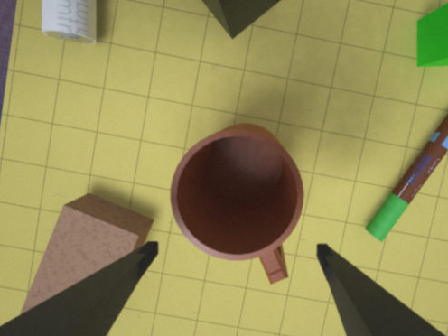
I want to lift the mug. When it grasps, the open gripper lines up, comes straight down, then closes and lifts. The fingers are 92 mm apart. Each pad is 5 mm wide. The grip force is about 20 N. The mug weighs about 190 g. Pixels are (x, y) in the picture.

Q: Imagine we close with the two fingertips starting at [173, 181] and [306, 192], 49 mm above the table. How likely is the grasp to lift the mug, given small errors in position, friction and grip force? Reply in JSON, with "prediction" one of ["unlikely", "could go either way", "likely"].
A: {"prediction": "likely"}
